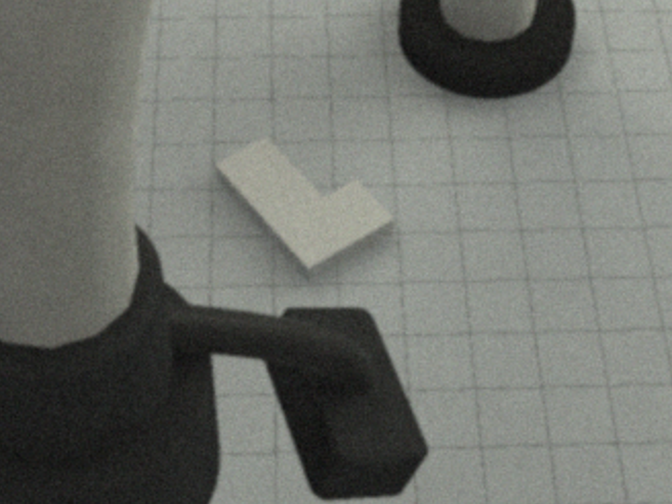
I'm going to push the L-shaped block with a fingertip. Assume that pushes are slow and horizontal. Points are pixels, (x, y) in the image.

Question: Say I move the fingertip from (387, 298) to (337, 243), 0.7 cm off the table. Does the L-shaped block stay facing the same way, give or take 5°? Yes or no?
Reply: Yes
